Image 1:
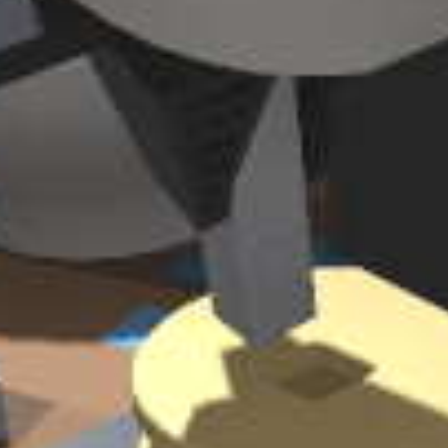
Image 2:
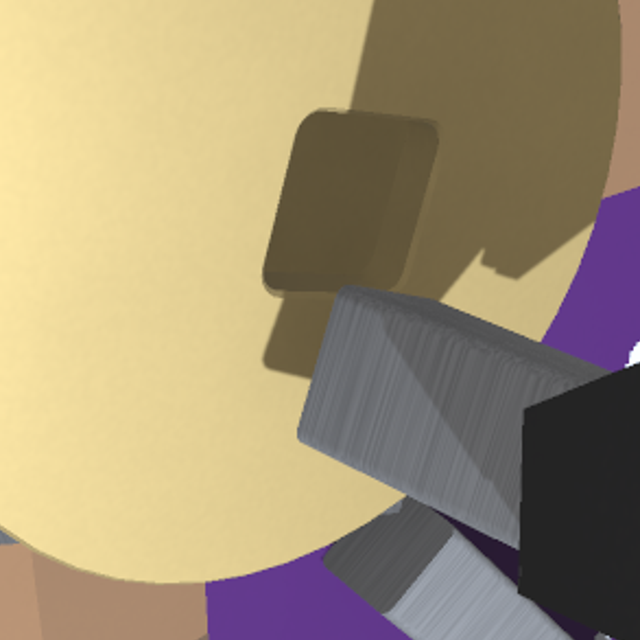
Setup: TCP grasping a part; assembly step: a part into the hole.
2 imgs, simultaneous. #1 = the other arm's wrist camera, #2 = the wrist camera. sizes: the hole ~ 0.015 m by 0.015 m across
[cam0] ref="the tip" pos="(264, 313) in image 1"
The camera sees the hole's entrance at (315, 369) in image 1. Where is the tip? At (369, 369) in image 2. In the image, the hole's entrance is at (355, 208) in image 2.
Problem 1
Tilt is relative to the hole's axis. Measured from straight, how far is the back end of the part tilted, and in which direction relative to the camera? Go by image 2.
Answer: 5.5°, away from the camera
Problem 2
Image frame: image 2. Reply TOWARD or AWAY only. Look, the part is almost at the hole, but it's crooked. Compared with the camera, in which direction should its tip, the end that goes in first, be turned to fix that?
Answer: AWAY
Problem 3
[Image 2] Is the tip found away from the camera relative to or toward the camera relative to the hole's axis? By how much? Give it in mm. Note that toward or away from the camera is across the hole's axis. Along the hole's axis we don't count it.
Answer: Away, 4.9 mm
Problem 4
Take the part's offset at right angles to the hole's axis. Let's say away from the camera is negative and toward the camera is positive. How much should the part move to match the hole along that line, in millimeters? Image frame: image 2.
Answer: +4.9 mm
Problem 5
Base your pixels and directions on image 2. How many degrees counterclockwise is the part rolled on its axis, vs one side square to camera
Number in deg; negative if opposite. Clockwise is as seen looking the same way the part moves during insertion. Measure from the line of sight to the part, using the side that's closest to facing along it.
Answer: 10.9
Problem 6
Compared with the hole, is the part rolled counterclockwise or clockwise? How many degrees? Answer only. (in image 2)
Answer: Clockwise, 8.1°
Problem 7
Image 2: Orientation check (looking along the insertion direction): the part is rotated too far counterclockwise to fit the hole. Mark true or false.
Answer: False
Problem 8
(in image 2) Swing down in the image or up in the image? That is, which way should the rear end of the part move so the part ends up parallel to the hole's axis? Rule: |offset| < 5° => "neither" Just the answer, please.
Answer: Down
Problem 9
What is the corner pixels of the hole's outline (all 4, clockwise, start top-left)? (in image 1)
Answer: (250, 370), (316, 339), (379, 367), (313, 402)
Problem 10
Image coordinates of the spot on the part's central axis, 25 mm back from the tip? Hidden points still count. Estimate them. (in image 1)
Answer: (248, 186)
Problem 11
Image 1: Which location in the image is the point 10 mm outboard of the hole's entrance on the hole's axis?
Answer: (312, 314)
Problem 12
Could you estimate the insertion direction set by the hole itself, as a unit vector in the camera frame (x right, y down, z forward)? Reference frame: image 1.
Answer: [0.05, 0.91, 0.41]
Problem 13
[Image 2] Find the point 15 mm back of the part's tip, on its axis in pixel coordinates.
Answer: (507, 431)
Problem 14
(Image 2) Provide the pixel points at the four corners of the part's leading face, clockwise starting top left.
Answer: (339, 282), (441, 300), (395, 449), (293, 442)
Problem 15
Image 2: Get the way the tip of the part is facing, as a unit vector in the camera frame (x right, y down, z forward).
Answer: [-0.73, -0.39, 0.56]
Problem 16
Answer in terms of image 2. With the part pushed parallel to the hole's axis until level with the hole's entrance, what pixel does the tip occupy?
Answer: (324, 338)
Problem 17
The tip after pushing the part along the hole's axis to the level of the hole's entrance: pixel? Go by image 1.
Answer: (266, 347)
